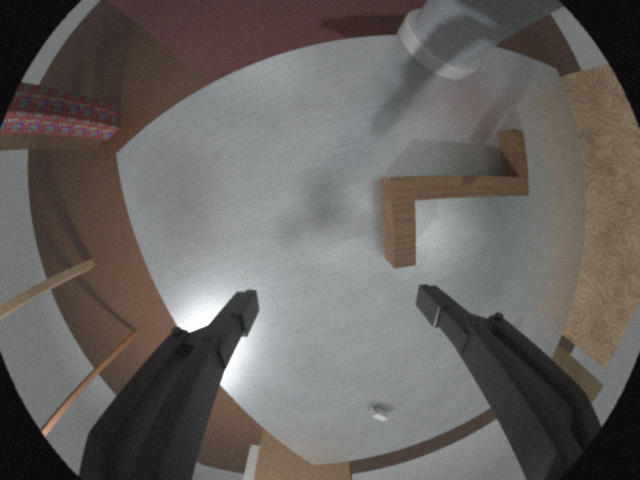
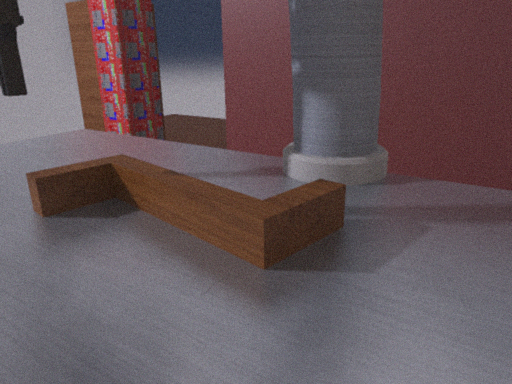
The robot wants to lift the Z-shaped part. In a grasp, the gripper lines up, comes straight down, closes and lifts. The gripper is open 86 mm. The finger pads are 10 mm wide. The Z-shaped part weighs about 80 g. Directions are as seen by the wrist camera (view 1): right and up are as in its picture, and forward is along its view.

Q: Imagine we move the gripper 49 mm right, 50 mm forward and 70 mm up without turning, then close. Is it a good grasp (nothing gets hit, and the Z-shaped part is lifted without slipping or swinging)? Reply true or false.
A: false

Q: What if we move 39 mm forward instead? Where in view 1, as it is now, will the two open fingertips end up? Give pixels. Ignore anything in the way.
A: (274, 285) and (393, 281)

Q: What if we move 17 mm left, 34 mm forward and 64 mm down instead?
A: (256, 363) and (367, 362)

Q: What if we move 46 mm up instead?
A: (257, 212) and (418, 211)

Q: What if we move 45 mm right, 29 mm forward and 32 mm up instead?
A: (340, 239) and (453, 237)
